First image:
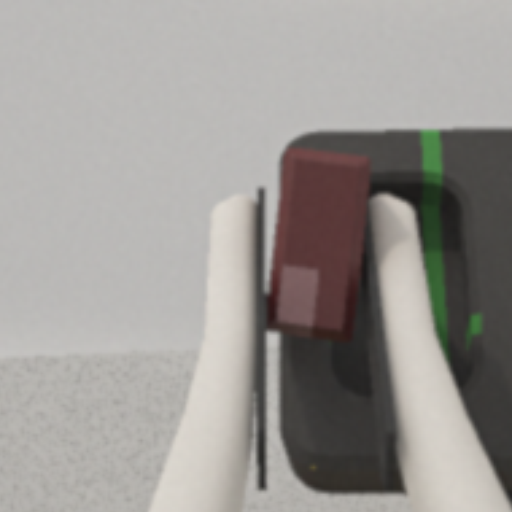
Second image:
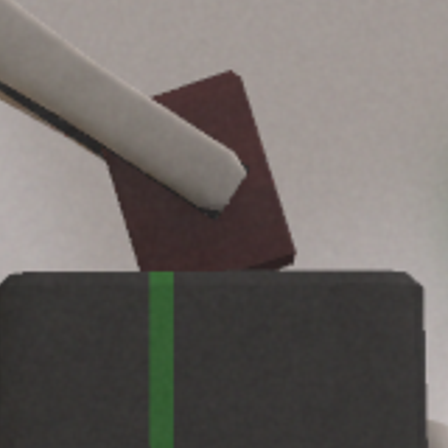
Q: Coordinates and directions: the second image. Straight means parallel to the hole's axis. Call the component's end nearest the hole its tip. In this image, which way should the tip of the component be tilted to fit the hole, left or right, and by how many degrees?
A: Left, 17 degrees

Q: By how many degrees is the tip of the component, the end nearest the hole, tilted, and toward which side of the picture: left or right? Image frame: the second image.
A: 17° to the right

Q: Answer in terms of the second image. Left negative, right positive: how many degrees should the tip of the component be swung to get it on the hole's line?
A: -17°

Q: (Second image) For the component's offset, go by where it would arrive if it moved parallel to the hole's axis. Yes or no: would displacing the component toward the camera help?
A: Yes

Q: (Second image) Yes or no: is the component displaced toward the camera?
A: No

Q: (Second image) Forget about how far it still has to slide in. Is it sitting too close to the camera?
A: No

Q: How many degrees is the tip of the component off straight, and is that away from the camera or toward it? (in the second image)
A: 5°, away from the camera

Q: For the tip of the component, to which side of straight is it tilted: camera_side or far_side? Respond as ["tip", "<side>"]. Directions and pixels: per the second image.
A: ["tip", "far_side"]

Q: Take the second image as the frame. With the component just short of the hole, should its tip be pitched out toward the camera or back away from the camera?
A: Out toward the camera

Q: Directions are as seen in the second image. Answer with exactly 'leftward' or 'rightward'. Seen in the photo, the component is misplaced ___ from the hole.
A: rightward

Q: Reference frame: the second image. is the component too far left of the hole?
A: no

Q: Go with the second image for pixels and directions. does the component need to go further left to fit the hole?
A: yes
